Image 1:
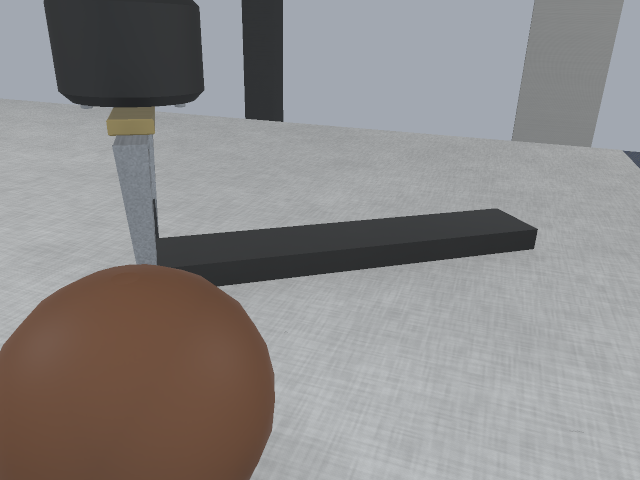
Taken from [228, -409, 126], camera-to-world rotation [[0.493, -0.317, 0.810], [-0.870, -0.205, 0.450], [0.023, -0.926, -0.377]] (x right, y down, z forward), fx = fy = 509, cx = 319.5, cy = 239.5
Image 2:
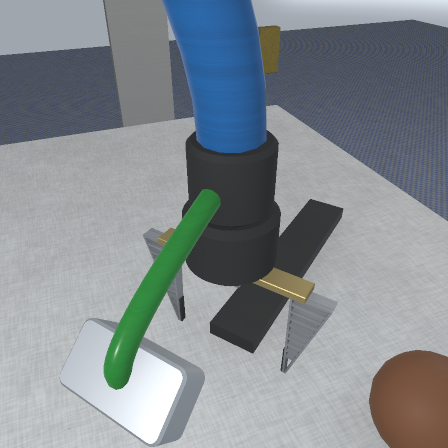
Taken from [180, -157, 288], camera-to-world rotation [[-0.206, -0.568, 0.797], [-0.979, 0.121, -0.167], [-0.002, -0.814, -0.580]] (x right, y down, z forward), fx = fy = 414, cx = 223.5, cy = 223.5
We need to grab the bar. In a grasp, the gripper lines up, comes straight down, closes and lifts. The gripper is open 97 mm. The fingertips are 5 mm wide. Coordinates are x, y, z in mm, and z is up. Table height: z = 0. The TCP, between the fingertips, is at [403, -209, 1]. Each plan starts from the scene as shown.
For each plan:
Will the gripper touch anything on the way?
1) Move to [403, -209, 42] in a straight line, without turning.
No.
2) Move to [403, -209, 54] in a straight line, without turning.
No.
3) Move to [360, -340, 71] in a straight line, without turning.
No.
